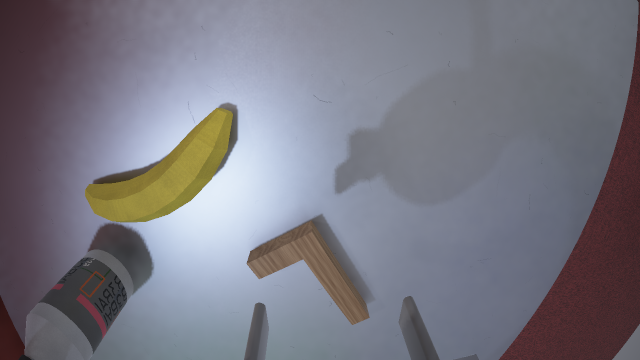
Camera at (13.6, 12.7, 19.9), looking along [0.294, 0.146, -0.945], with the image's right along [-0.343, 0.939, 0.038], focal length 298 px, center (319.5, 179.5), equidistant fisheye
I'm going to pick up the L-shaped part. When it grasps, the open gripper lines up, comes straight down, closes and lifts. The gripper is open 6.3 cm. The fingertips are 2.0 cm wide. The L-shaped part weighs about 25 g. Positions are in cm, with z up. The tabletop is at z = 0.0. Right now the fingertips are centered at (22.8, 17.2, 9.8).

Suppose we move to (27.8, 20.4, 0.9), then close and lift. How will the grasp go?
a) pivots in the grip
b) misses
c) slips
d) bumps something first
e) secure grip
e

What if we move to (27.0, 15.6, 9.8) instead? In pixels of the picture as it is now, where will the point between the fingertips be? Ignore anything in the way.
(278, 359)

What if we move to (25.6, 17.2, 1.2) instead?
(312, 259)
